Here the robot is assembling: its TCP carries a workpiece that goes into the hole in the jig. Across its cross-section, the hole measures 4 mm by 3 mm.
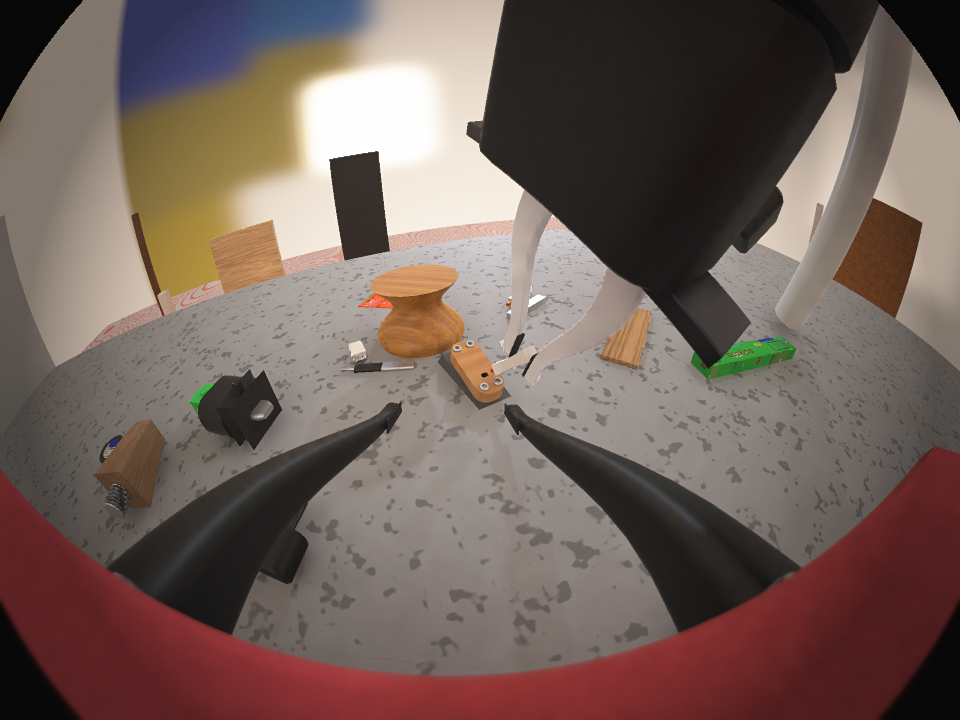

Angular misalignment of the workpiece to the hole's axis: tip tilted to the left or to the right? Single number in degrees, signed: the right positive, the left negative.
-20
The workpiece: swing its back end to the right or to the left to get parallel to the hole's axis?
Left
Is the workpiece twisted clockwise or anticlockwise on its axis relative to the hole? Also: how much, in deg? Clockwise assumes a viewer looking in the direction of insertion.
Can't tell exactly from this view: probably between 21° clockwise and 31° anticlockwise. A closer look or another angle would help.
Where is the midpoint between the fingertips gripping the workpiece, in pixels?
(518, 364)
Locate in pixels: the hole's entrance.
(484, 374)
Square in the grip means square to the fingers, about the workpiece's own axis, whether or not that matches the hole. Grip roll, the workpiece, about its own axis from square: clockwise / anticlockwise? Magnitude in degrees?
Unclear from this view: somewhere between 15° clockwise and 37° anticlockwise. I'd look again from closer, or from another side.
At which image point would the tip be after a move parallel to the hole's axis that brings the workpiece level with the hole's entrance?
(492, 373)
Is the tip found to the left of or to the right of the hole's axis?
Right
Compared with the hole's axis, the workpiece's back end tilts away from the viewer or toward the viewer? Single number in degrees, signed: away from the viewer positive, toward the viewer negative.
-27
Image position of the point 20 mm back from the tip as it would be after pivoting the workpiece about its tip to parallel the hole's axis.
(498, 346)
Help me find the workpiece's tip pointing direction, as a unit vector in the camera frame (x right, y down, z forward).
[-0.35, 0.20, 0.92]
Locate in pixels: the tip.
(493, 370)
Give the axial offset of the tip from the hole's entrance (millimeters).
3
